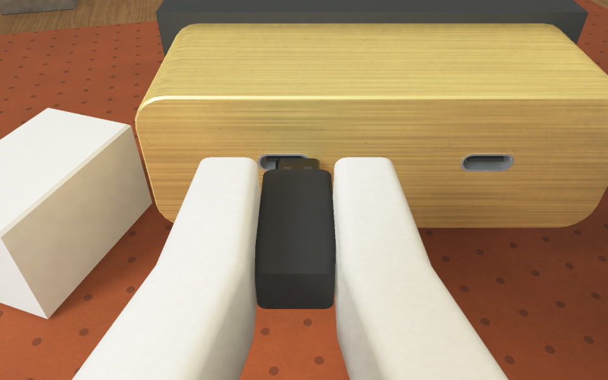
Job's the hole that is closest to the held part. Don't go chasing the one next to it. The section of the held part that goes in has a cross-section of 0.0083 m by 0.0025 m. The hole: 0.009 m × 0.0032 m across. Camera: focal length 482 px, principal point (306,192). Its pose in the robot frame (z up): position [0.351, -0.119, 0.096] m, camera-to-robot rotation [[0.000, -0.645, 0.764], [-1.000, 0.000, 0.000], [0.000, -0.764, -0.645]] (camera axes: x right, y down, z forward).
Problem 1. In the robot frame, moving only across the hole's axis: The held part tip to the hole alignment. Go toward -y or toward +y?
+y

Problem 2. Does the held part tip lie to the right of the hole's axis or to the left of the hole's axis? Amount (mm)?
3 mm right

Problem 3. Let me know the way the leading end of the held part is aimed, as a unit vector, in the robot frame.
[1.00, 0.00, 0.00]

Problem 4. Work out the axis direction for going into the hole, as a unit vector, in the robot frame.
[1.00, 0.00, 0.00]

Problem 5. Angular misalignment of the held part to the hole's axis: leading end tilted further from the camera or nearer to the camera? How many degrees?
0°
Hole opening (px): (283,162)
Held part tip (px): (297,163)
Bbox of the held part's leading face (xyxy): [275, 157, 319, 168]
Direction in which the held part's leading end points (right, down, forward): [0.00, -0.65, 0.76]
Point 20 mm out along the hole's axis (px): (279,239)

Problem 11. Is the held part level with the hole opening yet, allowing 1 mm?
Yes
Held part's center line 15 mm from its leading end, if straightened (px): (296,218)
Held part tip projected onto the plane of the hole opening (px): (297,162)
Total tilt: 0°
